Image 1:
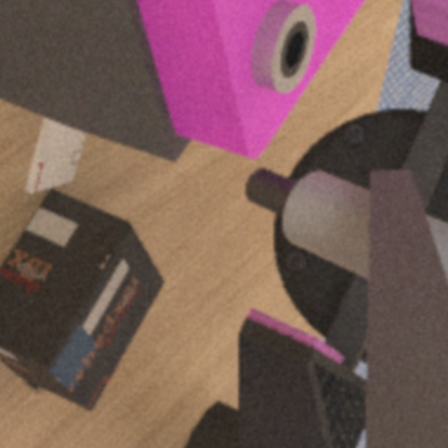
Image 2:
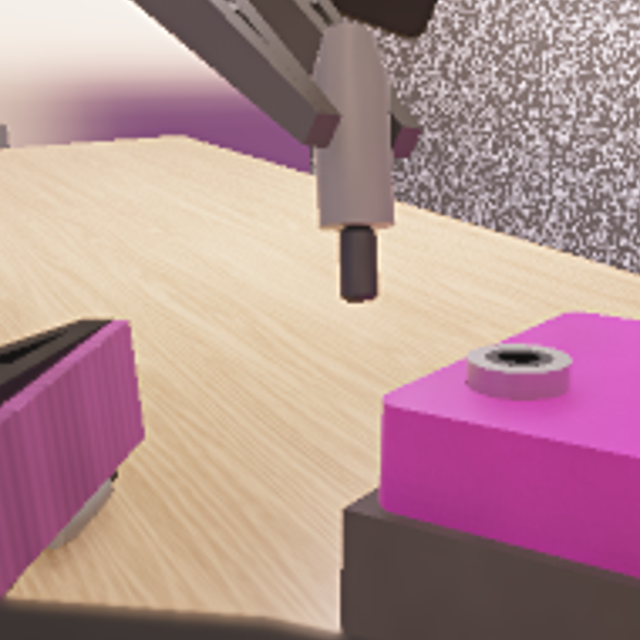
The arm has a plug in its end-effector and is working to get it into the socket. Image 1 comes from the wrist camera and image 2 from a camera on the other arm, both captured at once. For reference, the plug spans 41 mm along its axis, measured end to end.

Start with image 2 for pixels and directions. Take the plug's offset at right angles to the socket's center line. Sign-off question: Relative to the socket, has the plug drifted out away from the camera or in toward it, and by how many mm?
Out away from the camera, 9.2 mm
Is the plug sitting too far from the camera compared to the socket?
Yes
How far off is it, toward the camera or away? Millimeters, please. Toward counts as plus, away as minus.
-9.2 mm
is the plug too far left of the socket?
yes
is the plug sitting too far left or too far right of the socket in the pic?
too far left
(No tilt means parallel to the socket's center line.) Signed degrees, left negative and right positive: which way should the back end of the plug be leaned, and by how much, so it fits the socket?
+5.0°
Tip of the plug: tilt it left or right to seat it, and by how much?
Left by 5.0°
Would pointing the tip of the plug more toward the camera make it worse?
Yes
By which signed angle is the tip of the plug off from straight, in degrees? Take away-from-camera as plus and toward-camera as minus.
-14.7°
